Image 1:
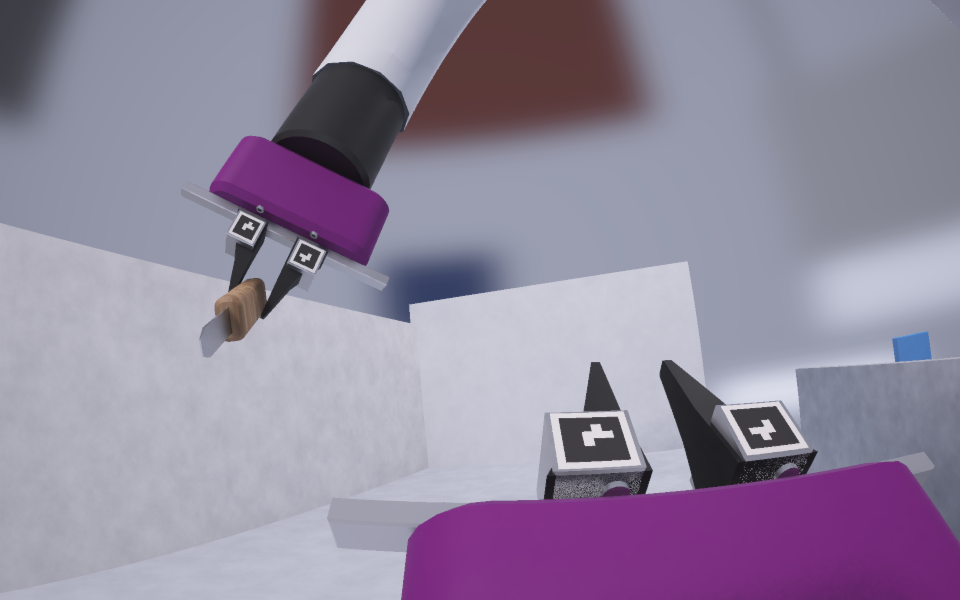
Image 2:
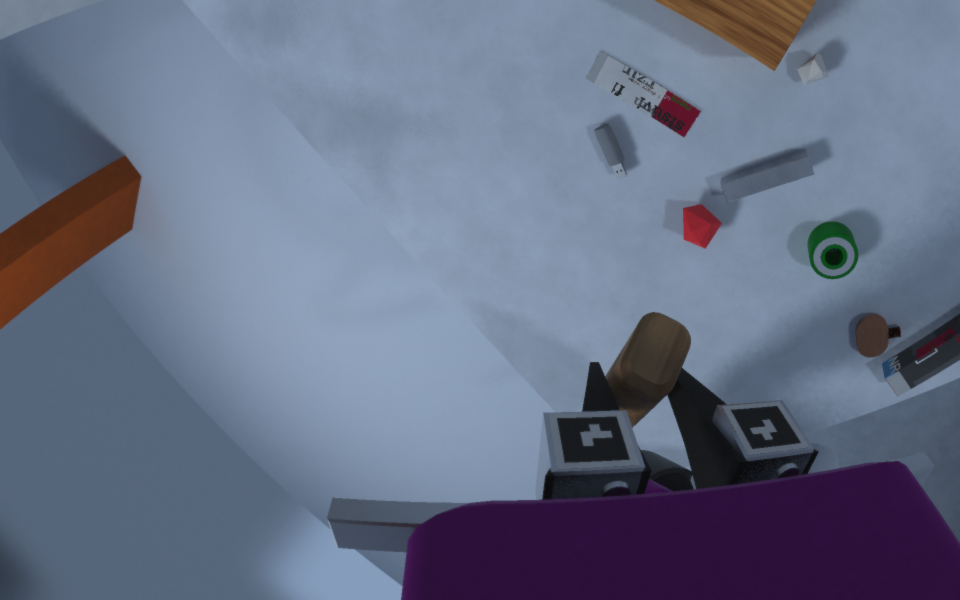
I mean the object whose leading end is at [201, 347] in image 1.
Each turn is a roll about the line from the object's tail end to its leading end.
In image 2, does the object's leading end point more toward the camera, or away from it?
away
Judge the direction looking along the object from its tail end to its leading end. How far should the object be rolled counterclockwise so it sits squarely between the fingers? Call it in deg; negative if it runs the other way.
30.6
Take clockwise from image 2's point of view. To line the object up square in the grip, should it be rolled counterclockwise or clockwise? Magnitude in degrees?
counterclockwise, 30.6°
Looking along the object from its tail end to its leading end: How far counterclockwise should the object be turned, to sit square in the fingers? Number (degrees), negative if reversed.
30.6
